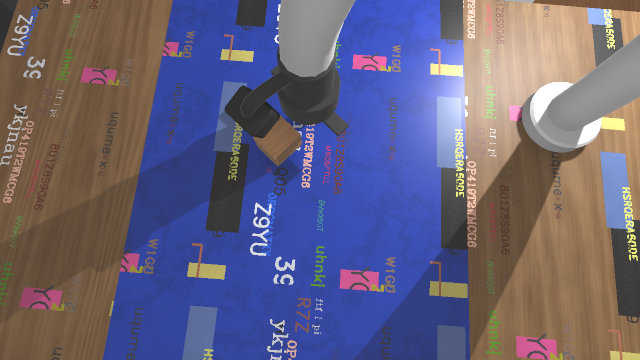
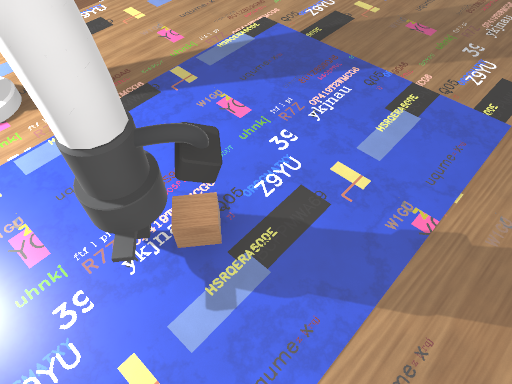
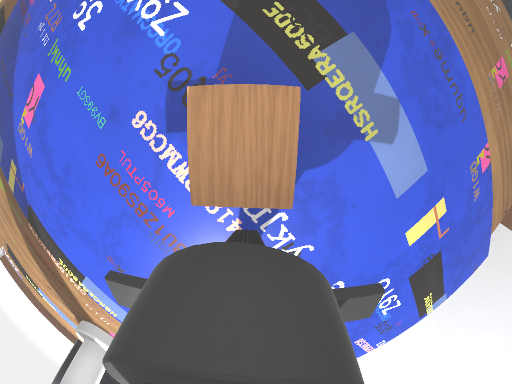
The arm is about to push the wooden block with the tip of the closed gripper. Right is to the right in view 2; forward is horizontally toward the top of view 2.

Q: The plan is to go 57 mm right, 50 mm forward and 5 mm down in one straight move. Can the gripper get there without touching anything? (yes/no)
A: no
